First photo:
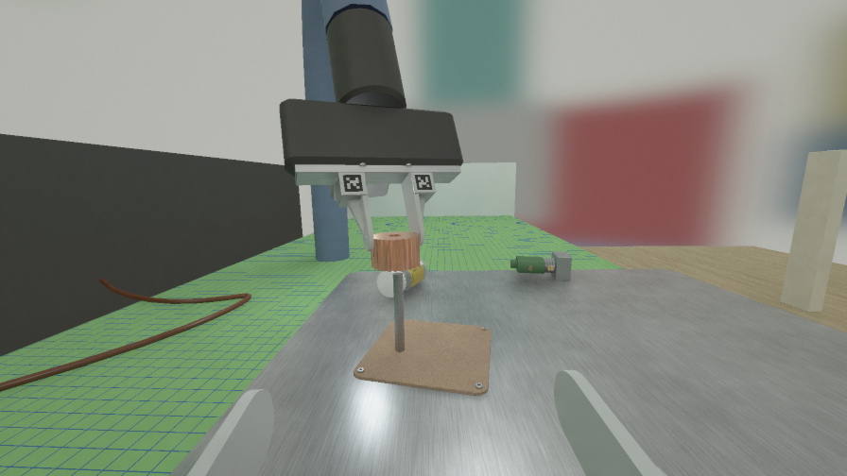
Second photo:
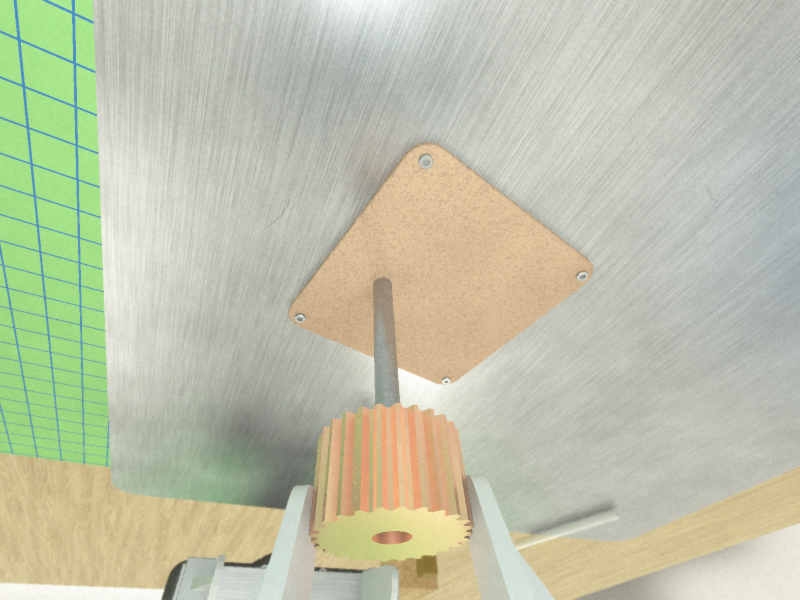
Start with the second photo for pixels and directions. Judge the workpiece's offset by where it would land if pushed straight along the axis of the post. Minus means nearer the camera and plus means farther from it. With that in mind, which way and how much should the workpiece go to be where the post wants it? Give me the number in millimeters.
+3.4 mm
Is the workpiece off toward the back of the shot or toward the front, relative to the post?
Toward the front
